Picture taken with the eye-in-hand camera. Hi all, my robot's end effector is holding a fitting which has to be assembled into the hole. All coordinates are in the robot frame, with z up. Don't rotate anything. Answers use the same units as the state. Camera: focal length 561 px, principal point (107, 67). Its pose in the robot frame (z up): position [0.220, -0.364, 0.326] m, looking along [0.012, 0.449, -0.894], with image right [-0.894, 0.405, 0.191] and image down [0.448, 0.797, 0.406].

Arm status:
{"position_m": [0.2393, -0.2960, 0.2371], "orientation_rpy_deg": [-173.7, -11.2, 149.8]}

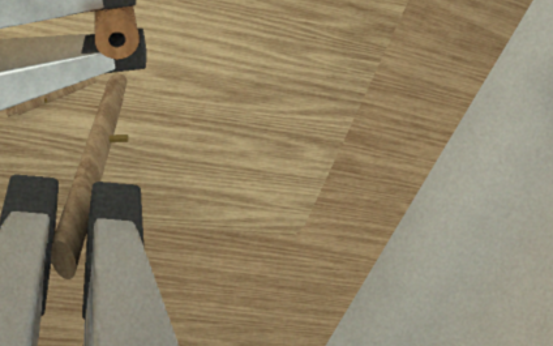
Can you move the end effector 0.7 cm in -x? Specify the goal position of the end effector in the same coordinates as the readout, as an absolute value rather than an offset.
[0.2323, -0.2960, 0.2371]
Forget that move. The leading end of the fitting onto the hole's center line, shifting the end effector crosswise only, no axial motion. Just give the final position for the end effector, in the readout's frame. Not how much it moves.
[0.2372, -0.3001, 0.2375]
